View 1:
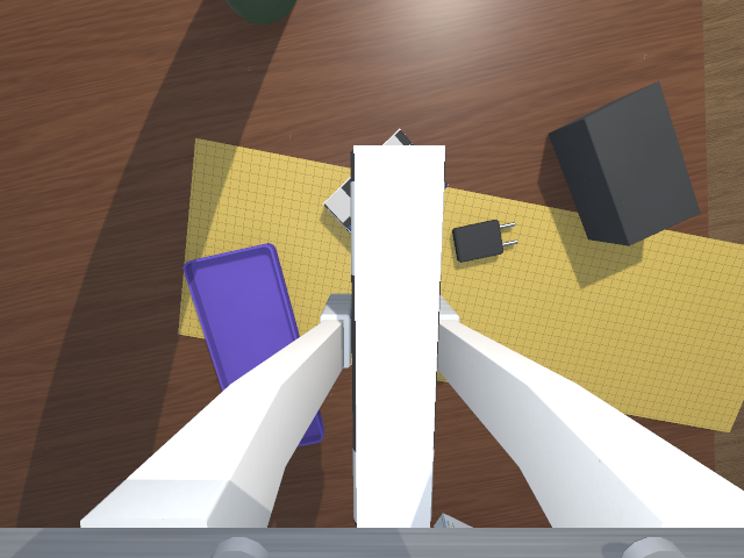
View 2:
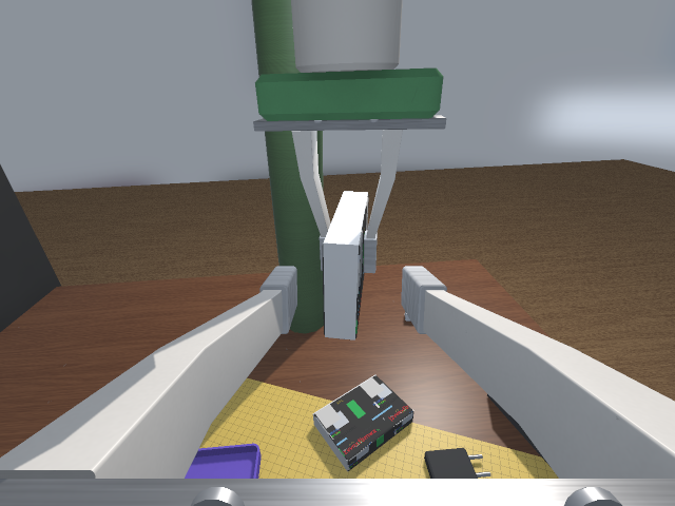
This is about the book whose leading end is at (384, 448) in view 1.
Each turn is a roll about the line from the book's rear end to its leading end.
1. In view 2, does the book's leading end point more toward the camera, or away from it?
toward
